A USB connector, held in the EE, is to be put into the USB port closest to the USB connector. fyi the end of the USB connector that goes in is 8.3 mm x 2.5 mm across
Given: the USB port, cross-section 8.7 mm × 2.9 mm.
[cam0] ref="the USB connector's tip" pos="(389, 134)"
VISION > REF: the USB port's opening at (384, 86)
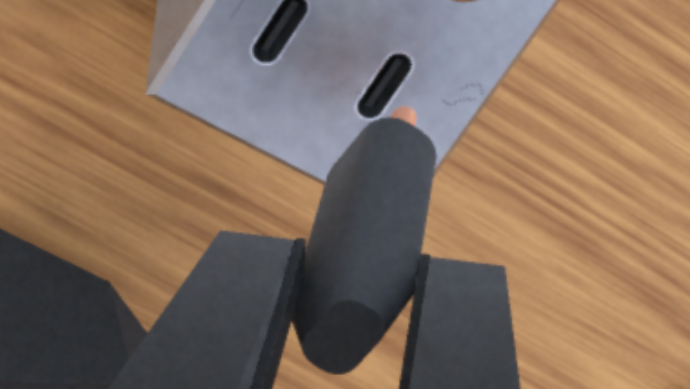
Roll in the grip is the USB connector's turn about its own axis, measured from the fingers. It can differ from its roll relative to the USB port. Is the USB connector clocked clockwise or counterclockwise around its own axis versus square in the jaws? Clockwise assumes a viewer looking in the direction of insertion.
Clockwise

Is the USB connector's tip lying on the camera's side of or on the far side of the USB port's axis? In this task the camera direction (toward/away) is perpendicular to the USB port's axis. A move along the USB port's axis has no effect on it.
Far side

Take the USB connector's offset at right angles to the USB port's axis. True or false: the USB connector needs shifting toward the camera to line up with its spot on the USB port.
True

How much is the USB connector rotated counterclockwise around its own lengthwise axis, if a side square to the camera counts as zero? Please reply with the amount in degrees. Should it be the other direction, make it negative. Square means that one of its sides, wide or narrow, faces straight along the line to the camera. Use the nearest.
-24

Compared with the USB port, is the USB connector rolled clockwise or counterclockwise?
Clockwise

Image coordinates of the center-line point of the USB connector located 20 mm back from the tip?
(366, 236)

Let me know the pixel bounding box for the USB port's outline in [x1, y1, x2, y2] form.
[357, 53, 411, 118]

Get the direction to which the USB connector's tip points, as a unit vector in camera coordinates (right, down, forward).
[0.07, -0.43, 0.90]

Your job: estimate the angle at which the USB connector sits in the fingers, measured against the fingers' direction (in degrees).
0

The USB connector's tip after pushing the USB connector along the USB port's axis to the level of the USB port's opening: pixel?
(382, 101)
